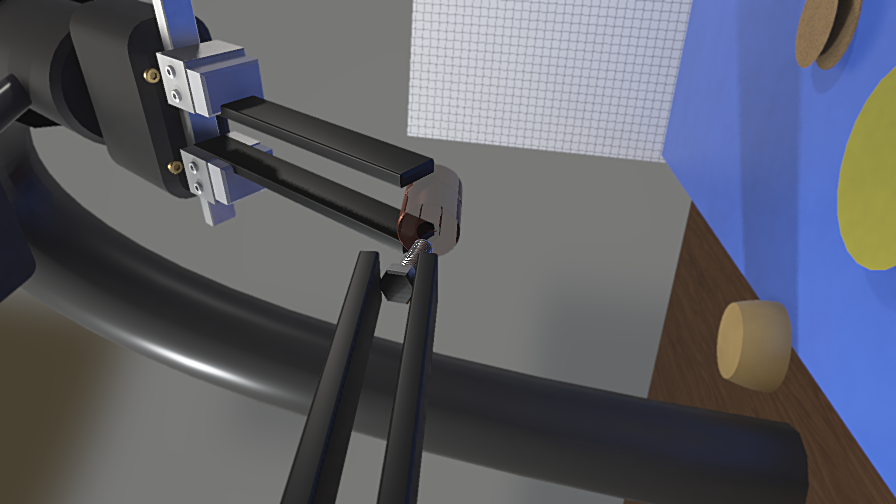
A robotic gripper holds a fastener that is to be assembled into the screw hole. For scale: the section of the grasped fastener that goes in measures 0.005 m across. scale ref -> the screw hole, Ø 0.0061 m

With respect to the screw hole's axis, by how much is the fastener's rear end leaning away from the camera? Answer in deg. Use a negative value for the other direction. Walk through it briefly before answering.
Tip at (423, 247)
20 mm back along its center line: (396, 288)
If it were straight, that would be at (415, 298)
The difference has a component of 6.0 px closer to the camera
At about 3.77 px/mm, that's 6.0 / 3.77 = 1.6 mm
Its rear end leans asin(1.6 / 20) = 5° that way, so its tip points farther from the camera
Answer: -5

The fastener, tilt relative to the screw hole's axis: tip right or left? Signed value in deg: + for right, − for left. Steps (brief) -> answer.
Tip at (423, 247)
20 mm back along its center line: (396, 288)
If it were straight, that would be at (415, 298)
The difference has a component of 19.9 px left
At about 4.74 px/mm, that's 19.9 / 4.74 = 4.2 mm
Its rear end leans asin(4.2 / 20) = 12° that way, so its tip points right
Answer: 12

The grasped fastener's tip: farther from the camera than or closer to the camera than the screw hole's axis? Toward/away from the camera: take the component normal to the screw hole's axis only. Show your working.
Tip at (423, 247), screw hole at (428, 231)
Gap along the axis ≈ 10.2 mm
Pushed straight in, it lands at (426, 226)
Its miss has a component of 5.3 px closer to the camera
Scale that way ≈ 3.37 px/mm
Offset = 5.3 / 3.37 = 1.6 mm
Answer: Closer
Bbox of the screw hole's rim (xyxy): [416, 221, 440, 242]
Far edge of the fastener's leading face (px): (421, 256)
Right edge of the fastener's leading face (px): (432, 250)
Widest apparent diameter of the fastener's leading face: 20 px
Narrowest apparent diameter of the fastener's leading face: 17 px
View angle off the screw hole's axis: 31°
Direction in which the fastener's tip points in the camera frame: [0.24, -0.43, 0.87]
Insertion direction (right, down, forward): [0.05, -0.54, 0.84]
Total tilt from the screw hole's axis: 13°
